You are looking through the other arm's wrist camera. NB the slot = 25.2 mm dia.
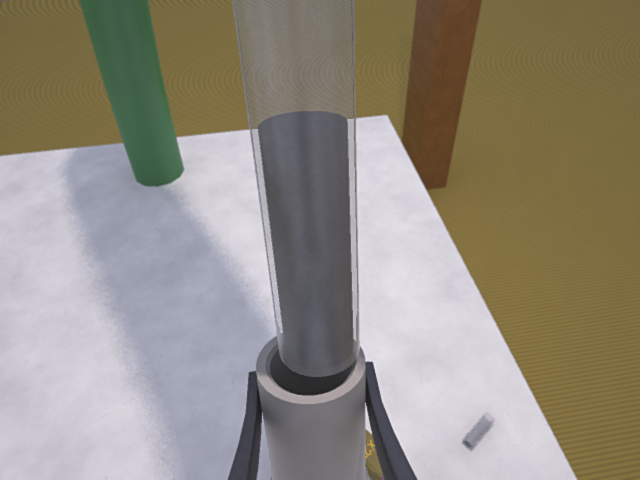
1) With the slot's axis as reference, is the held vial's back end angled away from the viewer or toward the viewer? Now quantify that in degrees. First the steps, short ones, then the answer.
If it were straight, the held vial would be seen about 48° from end-on
It's seen about 47° from end-on
Its back end leans 48 - 47 = 1° toward the viewer, so its tip points away from the viewer
=> 1 degree toward
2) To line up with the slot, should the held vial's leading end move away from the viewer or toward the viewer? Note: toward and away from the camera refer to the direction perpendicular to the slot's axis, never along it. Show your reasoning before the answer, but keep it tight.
Tip at (319, 348), slot at (310, 361)
Gap along the axis ≈ 2.8 mm
Pushed straight in, it lands at (320, 355)
Its miss has a component of 4.5 px away from the viewer
Scale that way ≈ 2.3 px/mm
Offset = 4.5 / 2.3 = 2.0 mm
=> Toward
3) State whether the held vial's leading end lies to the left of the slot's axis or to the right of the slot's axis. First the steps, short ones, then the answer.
Tip at (319, 348), slot at (310, 361)
Gap along the axis ≈ 2.8 mm
Pushed straight in, it lands at (320, 355)
Its miss has a component of 9.6 px to the right
Scale that way ≈ 3.27 px/mm
Offset = 9.6 / 3.27 = 2.9 mm
=> Right
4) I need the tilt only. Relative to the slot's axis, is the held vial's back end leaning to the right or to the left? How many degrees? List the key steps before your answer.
Tip at (319, 348)
50 mm back along its center line: (308, 201)
If it were straight, that would be at (310, 199)
The difference has a component of 2.0 px to the left
At about 3.94 px/mm, that's 2.0 / 3.94 = 0.5 mm
Its back end leans asin(0.5 / 50) = 1° that way, so its tip points to the right
=> 1 degree left
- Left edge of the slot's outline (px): (269, 364)
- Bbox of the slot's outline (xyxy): [269, 333, 352, 392]
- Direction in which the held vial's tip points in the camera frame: [0.06, 0.86, 0.51]
